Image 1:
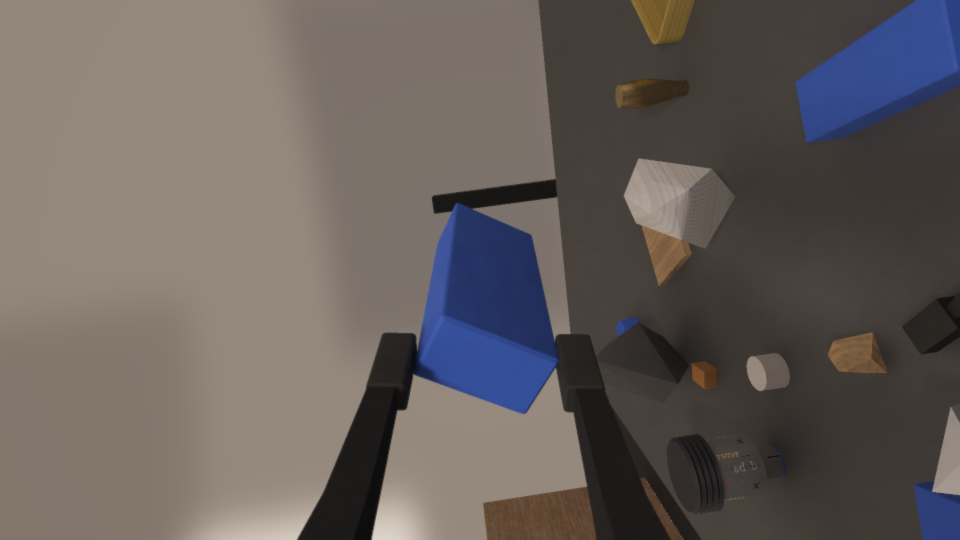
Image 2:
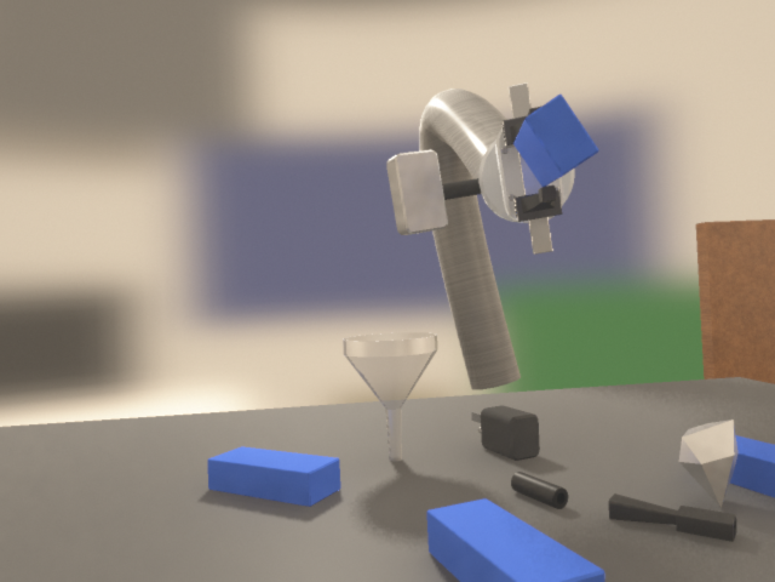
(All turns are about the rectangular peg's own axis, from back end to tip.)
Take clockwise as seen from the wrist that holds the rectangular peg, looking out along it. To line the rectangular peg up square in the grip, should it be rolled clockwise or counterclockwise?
Counterclockwise
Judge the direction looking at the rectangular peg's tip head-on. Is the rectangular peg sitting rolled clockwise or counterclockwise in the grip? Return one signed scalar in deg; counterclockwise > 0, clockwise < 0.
25
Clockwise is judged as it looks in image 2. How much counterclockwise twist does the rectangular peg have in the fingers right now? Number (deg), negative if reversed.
25
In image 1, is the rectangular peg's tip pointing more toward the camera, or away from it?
Away
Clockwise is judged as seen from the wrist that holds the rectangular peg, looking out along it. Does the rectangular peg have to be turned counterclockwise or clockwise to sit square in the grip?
Counterclockwise
